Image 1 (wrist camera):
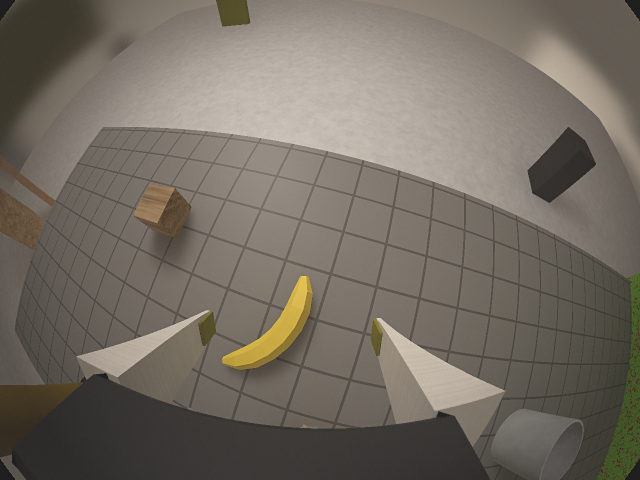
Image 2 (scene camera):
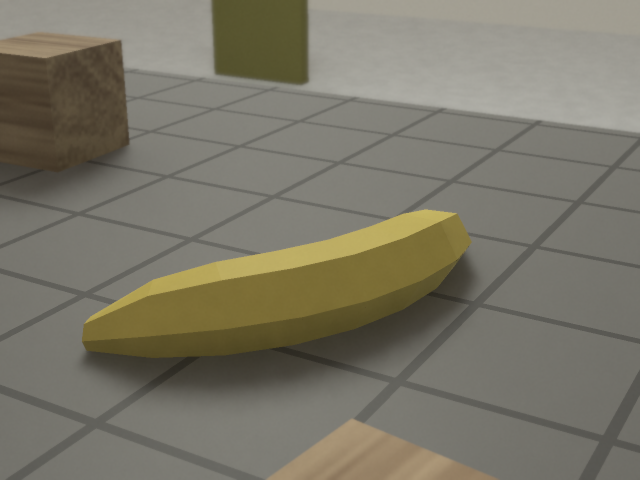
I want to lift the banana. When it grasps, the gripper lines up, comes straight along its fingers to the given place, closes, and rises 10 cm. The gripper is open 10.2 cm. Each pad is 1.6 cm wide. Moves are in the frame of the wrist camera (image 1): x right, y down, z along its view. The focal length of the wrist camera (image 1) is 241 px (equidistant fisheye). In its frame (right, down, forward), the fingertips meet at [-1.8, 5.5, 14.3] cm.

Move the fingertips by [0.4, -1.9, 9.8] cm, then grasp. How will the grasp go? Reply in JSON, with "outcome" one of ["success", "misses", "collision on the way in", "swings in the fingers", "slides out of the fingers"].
{"outcome": "misses"}

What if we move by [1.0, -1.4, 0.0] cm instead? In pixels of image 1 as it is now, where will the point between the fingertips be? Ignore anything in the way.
[305, 307]

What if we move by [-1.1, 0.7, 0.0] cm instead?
[273, 337]

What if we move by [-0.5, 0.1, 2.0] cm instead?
[286, 319]

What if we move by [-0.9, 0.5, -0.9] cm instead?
[273, 340]
